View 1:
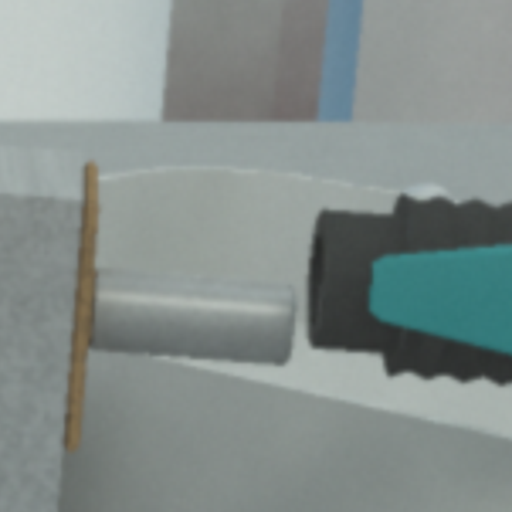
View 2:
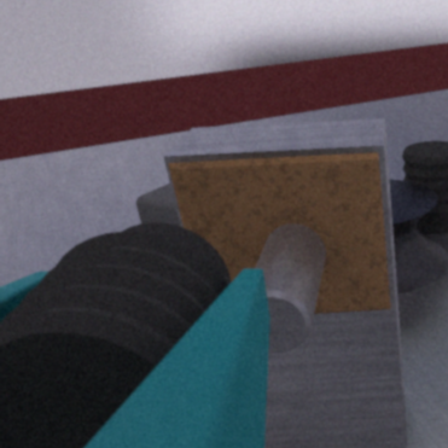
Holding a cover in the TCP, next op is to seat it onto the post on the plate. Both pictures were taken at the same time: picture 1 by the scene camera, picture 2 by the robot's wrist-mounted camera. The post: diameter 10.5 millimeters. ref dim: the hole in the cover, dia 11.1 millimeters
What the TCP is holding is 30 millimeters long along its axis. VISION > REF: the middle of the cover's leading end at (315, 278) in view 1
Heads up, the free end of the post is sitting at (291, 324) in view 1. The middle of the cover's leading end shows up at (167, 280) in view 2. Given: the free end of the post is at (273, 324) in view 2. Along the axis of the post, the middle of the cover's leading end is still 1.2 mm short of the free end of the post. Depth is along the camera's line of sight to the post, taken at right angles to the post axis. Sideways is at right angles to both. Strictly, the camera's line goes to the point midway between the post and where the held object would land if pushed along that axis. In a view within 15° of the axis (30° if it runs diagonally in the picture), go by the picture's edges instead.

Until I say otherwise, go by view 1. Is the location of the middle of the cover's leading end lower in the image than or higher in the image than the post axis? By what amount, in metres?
0.0059 m higher
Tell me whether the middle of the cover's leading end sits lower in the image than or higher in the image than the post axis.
higher
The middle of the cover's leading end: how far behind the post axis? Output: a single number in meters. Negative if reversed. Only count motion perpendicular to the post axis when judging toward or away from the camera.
-0.0142
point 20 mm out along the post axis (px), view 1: (450, 337)
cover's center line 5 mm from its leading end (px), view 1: (357, 282)
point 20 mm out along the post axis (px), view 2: (246, 414)
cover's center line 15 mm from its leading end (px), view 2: (132, 340)
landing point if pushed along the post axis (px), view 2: (169, 276)
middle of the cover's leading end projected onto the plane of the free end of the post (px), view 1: (306, 278)
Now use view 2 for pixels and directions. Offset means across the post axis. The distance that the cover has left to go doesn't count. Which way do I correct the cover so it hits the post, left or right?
right
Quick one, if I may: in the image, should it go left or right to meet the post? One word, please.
right
